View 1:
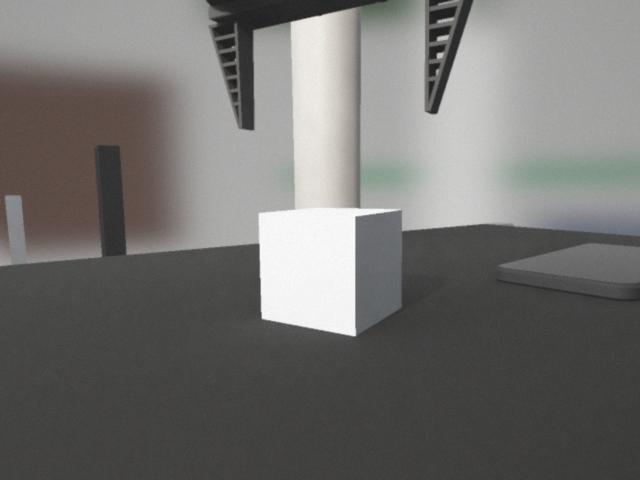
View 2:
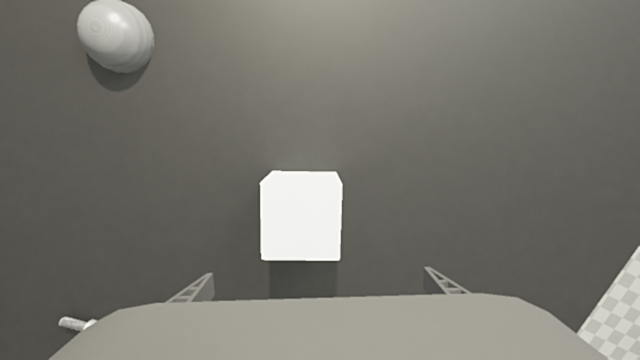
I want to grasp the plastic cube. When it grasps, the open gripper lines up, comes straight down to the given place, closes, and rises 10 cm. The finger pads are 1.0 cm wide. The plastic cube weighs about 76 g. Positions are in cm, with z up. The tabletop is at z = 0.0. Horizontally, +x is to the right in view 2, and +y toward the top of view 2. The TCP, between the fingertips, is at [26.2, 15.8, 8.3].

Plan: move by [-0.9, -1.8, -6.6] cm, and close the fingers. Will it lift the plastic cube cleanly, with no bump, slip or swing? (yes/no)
no

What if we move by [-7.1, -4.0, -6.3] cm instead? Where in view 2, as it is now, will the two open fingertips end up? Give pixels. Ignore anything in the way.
[143, 289] and [279, 285]

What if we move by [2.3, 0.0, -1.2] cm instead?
[271, 270] and [461, 264]
